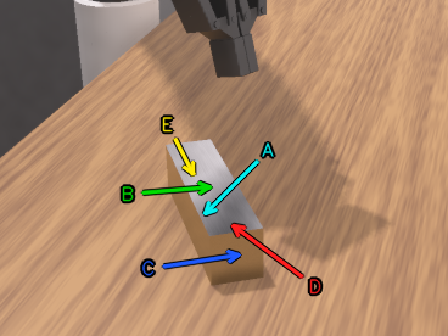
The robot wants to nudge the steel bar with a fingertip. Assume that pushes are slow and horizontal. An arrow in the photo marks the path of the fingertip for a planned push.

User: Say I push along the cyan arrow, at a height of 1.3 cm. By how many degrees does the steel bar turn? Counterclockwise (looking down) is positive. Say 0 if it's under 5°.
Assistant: 31
